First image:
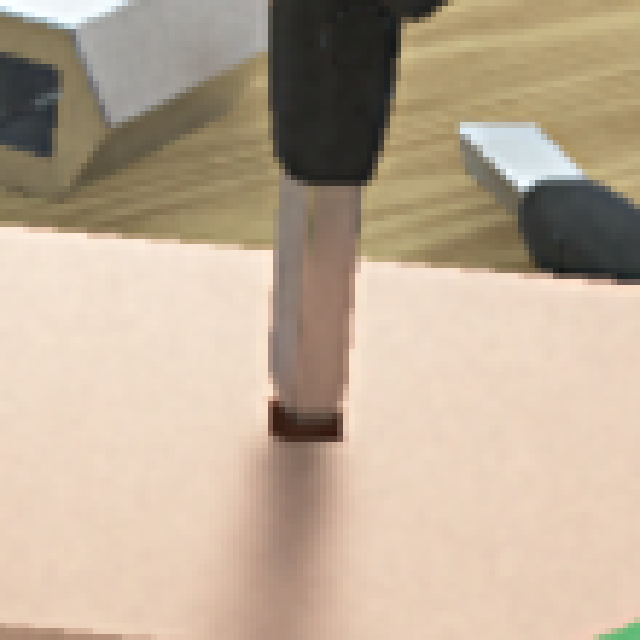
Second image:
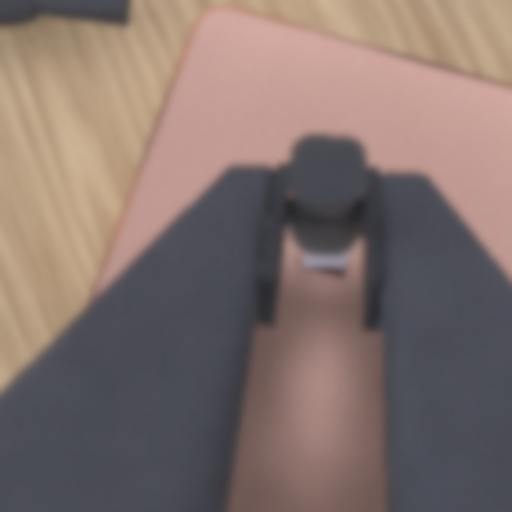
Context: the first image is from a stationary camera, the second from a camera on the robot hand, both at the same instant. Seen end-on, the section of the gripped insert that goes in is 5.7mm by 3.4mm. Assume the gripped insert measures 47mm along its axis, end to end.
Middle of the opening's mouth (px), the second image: x=324, y=255
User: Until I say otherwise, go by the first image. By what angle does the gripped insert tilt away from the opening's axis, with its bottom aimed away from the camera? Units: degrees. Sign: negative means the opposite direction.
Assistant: +1
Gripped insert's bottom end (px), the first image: x=306, y=408
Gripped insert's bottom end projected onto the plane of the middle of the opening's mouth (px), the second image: x=324, y=256
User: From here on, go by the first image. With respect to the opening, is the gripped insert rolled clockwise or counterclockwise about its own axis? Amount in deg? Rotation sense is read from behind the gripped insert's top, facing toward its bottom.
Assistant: 14° counterclockwise
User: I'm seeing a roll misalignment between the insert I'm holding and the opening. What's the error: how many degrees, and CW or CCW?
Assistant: 14° CCW
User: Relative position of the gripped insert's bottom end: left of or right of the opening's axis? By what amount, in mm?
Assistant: 0 mm
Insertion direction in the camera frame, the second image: [-0.03, 0.40, 0.91]
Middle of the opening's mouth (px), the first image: x=307, y=420
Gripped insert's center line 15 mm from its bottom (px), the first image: x=325, y=154
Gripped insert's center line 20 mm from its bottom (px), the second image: x=325, y=225
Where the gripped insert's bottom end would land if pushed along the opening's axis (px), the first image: x=304, y=419
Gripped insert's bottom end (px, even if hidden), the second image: x=324, y=255
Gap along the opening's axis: 1 mm
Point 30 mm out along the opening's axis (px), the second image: x=325, y=198
